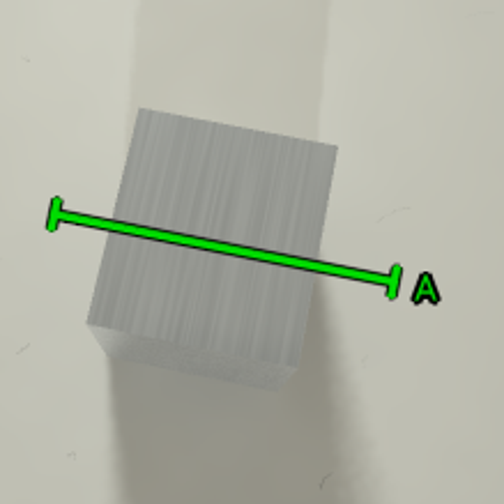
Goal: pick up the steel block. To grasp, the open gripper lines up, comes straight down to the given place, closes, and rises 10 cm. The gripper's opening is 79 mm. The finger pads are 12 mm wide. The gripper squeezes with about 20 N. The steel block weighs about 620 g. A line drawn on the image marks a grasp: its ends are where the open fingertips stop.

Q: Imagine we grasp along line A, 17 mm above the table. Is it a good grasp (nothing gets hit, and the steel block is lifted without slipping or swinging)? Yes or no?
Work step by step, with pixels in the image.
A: Open fingertips: [54, 214] and [394, 281]
Way in: clear.
The fingers overlap it by 23 mm from their tips.
Width at the pads: 41 mm
Once gripped, the pads press on it head-on.
Weight: about 620 g
Center of mass: [213, 259], 4 mm horizontally from the middle of where it's gripped
The pads can hold that.
Answer: Yes
